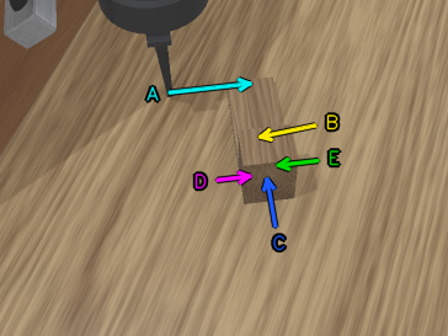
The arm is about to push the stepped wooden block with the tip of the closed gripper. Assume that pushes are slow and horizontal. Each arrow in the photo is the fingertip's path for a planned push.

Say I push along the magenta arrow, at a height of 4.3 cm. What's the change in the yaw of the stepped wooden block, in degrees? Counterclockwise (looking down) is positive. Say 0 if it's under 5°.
6

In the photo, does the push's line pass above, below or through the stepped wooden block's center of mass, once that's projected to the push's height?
Below it

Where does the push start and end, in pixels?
From [217, 180] to [249, 176]
